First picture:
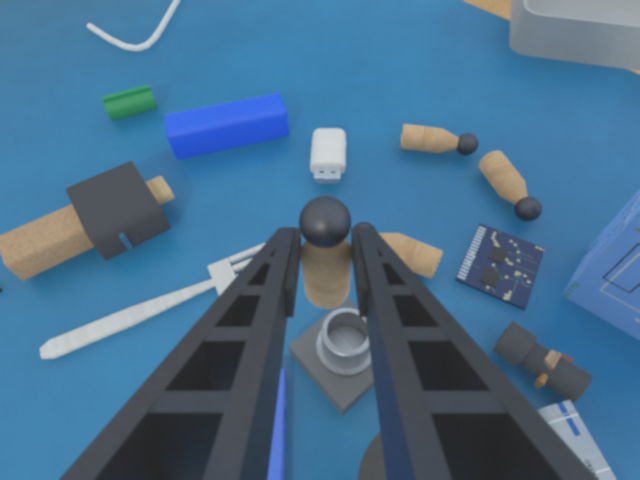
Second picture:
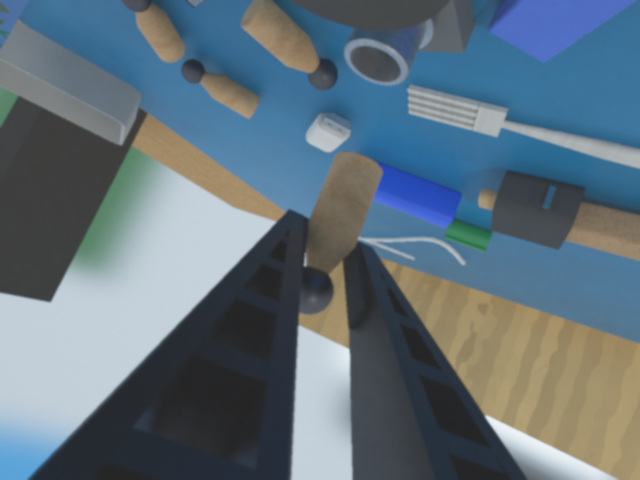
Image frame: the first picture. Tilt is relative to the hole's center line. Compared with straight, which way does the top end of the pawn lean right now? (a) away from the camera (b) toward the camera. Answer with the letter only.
b
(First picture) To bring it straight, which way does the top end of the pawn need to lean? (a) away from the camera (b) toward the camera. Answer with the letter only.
a
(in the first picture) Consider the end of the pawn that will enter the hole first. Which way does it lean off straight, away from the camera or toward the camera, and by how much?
Away from the camera, 4°
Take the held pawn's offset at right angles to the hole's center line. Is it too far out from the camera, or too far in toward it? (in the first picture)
Too far out from the camera, 2 mm.
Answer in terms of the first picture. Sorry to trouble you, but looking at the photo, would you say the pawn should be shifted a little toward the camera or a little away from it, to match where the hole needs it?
toward
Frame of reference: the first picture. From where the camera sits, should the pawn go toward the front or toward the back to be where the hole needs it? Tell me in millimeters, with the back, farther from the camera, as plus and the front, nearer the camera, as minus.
-2 mm
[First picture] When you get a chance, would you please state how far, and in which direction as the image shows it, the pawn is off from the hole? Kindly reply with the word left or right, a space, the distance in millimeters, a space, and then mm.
left 7 mm
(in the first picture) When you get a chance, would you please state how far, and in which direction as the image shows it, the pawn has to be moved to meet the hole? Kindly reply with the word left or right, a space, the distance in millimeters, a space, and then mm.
right 7 mm
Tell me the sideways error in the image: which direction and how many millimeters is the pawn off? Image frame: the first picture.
Left, 7 mm
